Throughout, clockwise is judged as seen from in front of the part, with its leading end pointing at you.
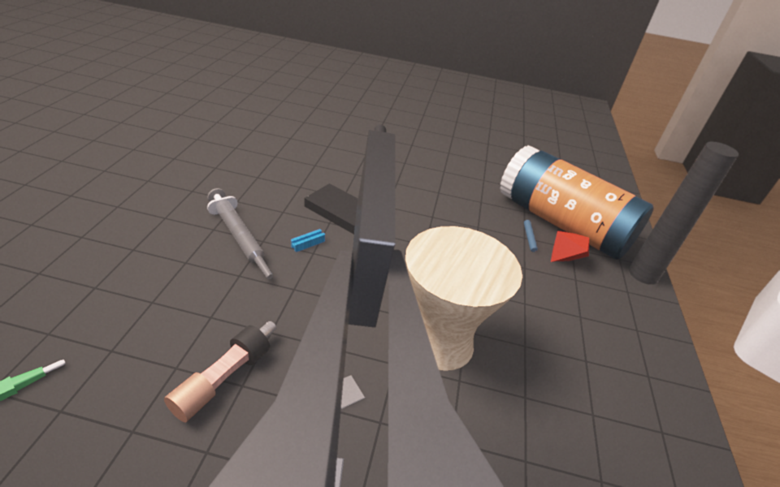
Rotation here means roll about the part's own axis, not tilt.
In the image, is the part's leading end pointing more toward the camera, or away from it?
Away
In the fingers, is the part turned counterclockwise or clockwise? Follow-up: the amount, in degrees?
Counterclockwise, 10°
